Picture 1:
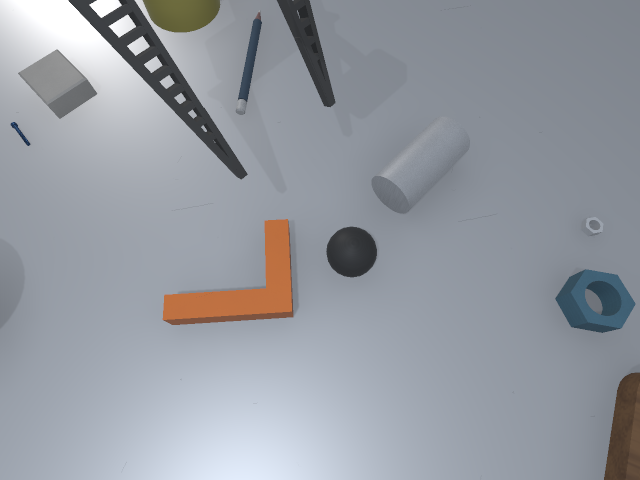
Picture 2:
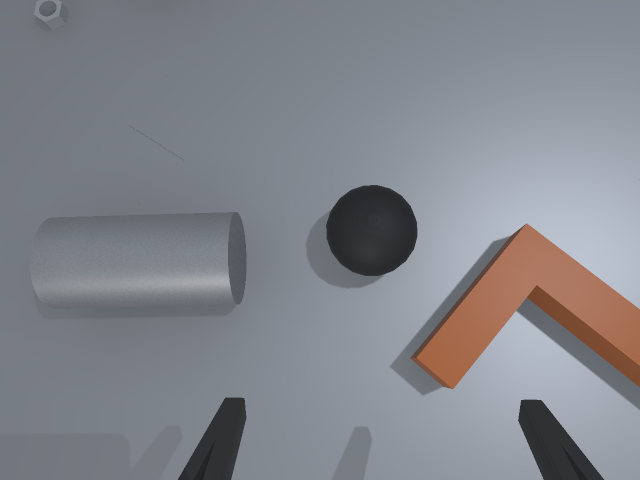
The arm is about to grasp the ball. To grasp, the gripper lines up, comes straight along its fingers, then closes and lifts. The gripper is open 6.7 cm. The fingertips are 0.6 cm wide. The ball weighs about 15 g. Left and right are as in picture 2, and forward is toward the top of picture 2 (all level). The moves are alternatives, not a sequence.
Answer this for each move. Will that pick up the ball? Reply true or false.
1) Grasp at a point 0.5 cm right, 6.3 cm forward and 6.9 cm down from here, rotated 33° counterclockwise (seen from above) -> true
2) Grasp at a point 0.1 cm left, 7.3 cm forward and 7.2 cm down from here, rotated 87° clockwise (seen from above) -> true
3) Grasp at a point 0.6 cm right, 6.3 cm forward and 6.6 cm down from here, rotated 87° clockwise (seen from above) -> true
